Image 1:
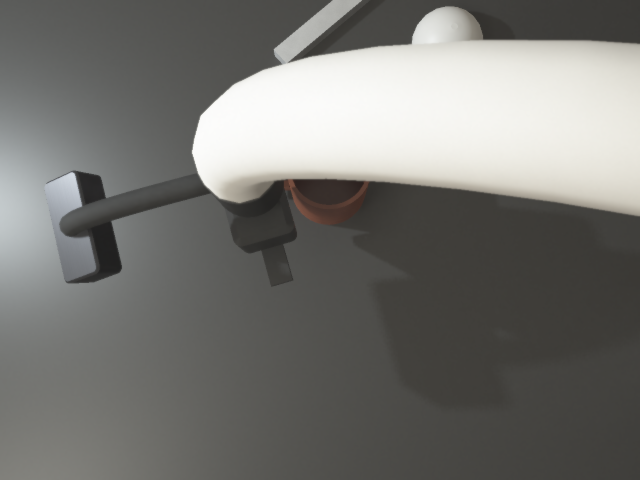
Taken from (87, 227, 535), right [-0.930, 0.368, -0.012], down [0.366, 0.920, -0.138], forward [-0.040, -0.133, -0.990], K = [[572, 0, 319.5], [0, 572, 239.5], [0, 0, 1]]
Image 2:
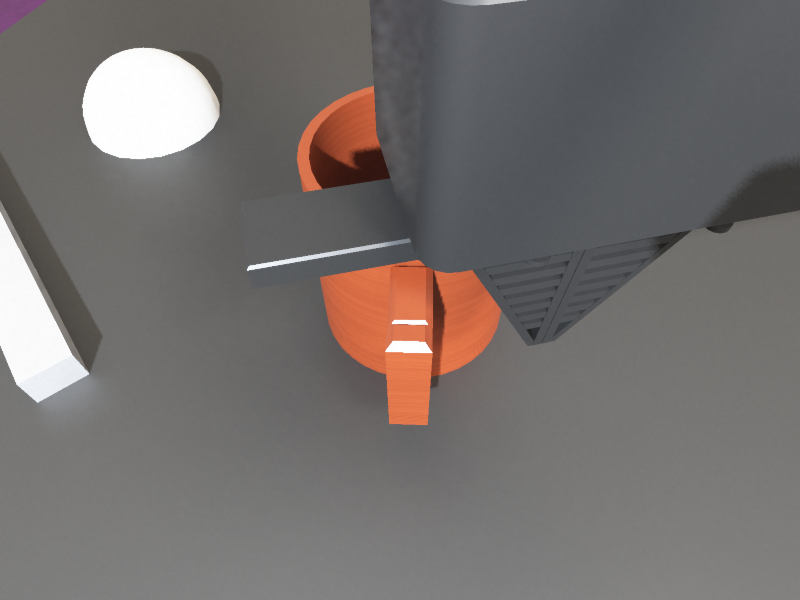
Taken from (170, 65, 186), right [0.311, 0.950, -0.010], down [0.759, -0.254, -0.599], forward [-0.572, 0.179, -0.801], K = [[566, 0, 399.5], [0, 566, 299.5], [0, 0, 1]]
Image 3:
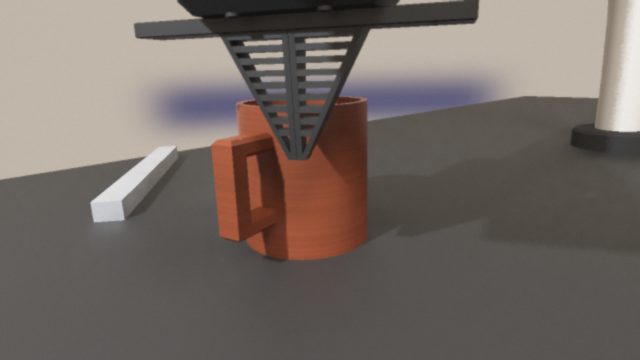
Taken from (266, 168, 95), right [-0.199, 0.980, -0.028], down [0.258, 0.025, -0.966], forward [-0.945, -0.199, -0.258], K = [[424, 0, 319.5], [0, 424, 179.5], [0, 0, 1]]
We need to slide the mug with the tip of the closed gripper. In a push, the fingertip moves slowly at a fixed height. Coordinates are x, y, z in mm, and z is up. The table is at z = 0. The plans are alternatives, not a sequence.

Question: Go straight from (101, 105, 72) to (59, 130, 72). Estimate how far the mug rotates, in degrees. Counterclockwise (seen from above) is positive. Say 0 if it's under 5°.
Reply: 23

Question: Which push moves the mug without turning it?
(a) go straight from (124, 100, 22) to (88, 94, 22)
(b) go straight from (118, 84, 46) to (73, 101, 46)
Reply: (b)
